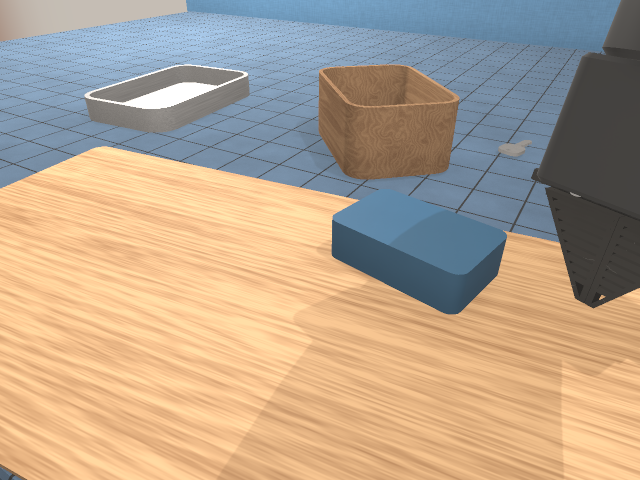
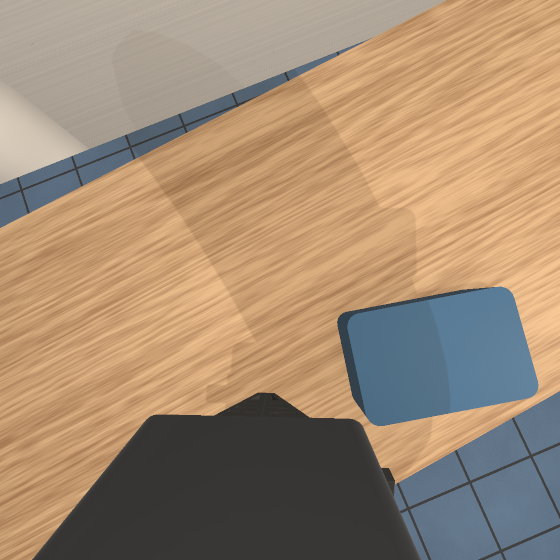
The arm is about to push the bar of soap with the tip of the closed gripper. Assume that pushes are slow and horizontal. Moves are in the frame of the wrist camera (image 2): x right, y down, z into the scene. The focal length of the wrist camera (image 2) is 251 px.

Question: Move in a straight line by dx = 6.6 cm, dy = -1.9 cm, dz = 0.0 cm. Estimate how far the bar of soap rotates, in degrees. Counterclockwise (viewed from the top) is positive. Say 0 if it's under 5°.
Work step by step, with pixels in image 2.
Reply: The push goes from (266, 399) to (384, 363).
In image 2, it goes mostly right.
The center of mass is at (426, 350). Projected to the push's height, it's at (430, 351).
The push's line passes through the center of mass.
Pushing right, through the center of mass, slides it with almost no turn.
Answer: 0

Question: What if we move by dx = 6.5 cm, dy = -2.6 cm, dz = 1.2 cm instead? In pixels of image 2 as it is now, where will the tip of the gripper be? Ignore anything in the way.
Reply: (375, 345)

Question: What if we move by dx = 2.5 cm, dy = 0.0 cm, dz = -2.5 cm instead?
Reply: (318, 425)
